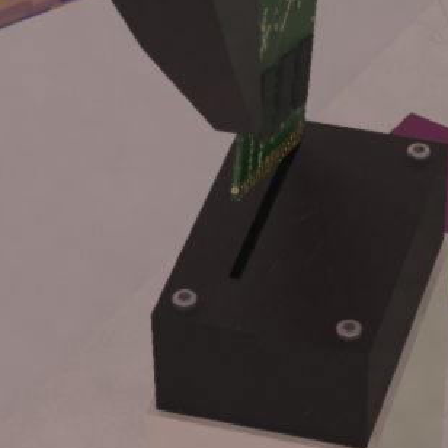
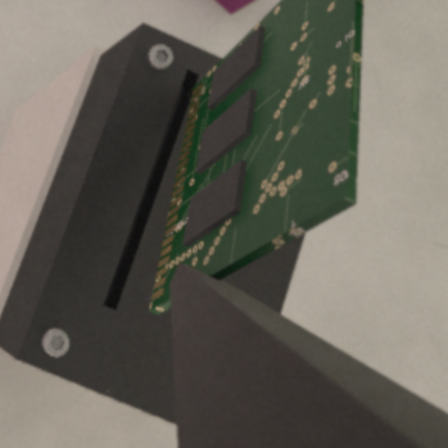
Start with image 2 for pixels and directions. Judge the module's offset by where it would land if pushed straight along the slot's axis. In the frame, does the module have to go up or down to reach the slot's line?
It has to go up in the frame.

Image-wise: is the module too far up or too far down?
Too far down

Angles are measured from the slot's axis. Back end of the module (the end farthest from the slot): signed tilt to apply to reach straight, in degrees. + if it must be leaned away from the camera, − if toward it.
-12°

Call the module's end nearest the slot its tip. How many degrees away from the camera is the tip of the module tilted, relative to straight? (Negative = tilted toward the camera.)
-12°

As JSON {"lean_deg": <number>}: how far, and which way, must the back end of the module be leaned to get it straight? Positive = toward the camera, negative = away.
{"lean_deg": 12}

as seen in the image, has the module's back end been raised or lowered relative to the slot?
it's been raised.

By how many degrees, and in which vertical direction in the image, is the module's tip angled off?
18° down
